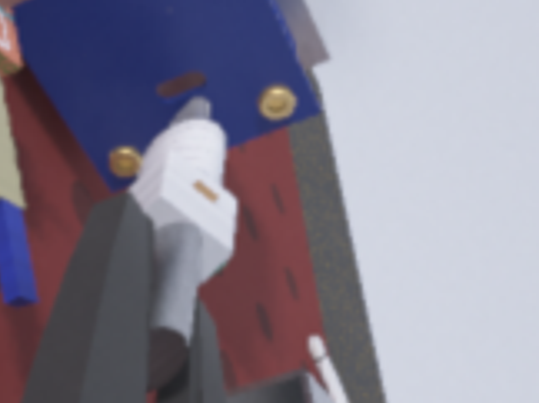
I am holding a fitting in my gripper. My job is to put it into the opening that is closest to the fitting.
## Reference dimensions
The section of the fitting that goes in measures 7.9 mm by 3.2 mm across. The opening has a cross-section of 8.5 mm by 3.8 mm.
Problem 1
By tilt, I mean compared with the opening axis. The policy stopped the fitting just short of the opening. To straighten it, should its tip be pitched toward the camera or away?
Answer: Its tip should be pitched toward the camera.
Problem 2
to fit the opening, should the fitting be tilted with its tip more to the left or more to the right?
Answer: left
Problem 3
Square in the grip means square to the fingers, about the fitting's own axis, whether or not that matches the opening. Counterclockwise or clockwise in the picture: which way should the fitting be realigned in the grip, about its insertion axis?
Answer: clockwise
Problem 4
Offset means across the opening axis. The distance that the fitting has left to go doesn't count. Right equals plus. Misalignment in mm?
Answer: 1.7 mm
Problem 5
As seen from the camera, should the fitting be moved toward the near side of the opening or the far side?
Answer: near
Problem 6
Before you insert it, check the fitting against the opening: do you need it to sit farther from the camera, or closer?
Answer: Closer
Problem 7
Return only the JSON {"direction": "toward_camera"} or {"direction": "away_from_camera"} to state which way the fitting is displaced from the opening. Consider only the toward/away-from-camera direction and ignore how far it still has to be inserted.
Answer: {"direction": "away_from_camera"}
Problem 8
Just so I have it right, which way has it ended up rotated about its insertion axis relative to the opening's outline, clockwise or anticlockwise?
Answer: Anticlockwise
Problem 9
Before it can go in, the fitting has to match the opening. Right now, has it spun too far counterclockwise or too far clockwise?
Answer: counterclockwise
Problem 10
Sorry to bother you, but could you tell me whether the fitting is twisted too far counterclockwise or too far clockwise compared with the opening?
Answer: Counterclockwise
